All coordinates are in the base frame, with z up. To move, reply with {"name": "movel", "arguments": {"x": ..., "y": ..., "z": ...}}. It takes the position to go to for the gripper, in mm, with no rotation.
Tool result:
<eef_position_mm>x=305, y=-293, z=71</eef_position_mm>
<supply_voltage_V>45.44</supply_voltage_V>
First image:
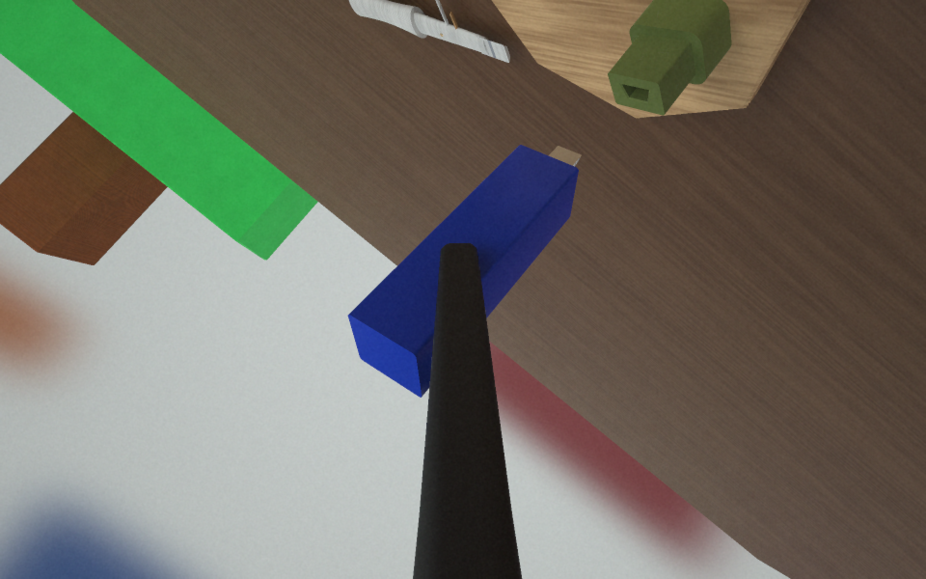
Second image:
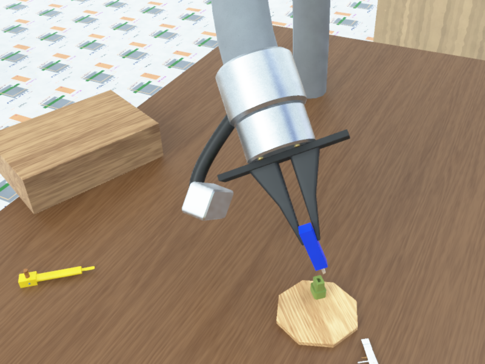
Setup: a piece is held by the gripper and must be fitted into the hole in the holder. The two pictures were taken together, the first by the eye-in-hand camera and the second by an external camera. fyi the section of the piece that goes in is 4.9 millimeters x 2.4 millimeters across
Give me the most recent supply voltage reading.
45.44 V

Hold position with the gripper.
{"name": "movel", "arguments": {"x": 305, "y": -293, "z": 71}}
